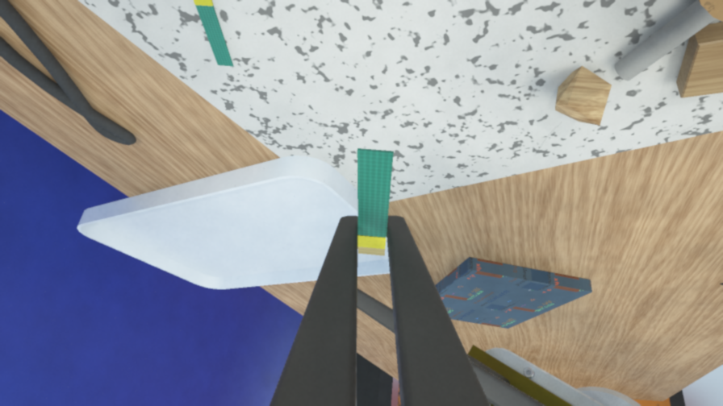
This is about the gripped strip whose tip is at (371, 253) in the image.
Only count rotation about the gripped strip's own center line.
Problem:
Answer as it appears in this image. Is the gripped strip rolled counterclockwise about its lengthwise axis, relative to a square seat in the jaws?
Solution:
no
